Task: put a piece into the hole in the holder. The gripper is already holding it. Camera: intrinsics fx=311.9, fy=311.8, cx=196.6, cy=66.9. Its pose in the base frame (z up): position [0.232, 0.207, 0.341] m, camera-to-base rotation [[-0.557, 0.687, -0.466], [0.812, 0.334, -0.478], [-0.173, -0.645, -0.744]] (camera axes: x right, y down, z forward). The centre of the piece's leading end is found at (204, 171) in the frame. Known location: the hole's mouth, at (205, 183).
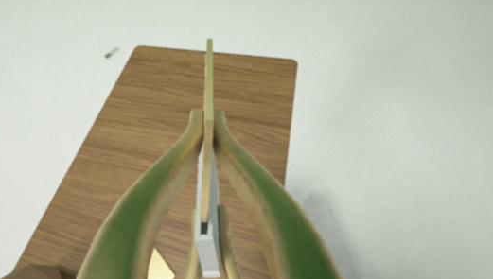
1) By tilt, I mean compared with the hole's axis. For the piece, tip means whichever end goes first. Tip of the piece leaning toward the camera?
No

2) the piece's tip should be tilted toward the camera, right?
yes

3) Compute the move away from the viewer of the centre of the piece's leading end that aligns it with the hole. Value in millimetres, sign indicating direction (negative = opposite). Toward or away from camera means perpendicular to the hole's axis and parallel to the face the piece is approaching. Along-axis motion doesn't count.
-2.3

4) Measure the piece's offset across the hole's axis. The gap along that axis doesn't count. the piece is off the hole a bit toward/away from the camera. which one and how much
away, 2.3 mm

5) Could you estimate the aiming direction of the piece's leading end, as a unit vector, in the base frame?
[0.30, -0.01, -0.95]

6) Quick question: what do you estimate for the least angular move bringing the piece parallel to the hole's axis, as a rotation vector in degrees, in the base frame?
[10, 1, 3]

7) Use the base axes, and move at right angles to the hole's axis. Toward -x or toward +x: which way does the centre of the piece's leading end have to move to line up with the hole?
+x

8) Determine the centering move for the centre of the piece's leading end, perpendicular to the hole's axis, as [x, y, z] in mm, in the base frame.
[2.3, 0.7, 0.8]

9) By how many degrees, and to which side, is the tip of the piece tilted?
8° to the left

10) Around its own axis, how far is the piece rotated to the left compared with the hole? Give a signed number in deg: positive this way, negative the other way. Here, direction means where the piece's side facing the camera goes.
0
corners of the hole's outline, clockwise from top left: (203, 146), (208, 146), (207, 233), (200, 234)
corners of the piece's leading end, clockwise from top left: (203, 132), (207, 132), (207, 222), (200, 222)
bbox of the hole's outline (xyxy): [200, 146, 208, 234]
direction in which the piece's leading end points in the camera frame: [-0.02, 0.82, 0.57]
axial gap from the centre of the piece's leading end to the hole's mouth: 7.0 mm
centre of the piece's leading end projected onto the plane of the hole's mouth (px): (206, 180)
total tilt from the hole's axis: 10 deg
